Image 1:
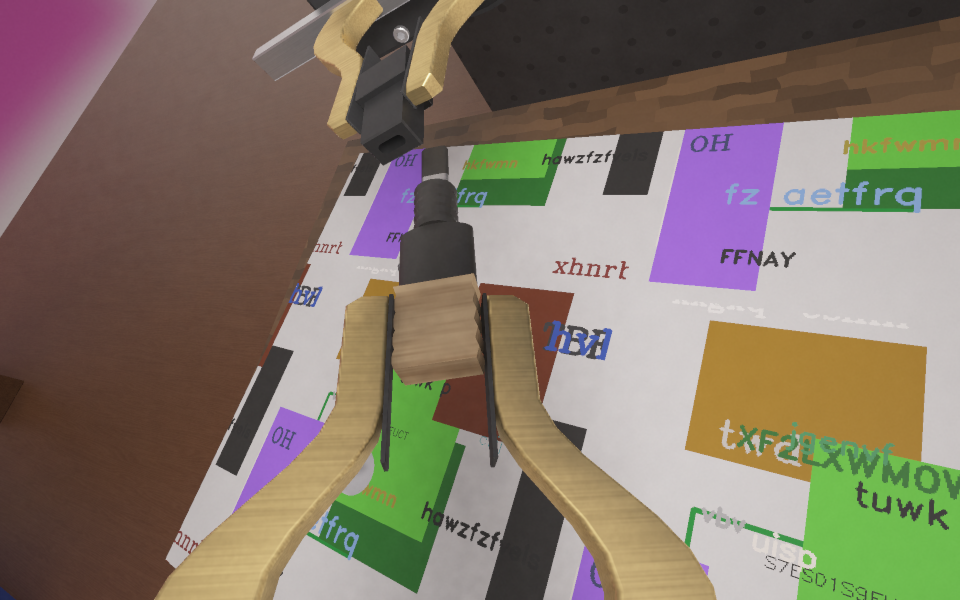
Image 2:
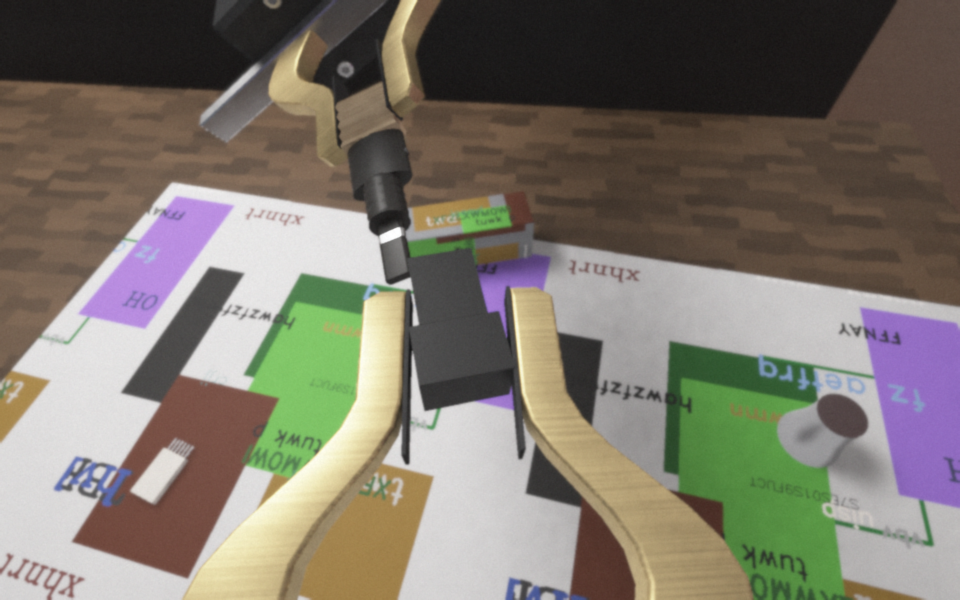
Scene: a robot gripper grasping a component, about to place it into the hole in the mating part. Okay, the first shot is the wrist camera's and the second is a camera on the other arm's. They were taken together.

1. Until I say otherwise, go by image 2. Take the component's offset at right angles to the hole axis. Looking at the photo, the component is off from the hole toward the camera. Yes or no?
No
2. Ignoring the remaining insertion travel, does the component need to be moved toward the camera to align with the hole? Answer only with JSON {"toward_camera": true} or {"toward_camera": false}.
{"toward_camera": true}
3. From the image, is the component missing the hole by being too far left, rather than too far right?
Yes
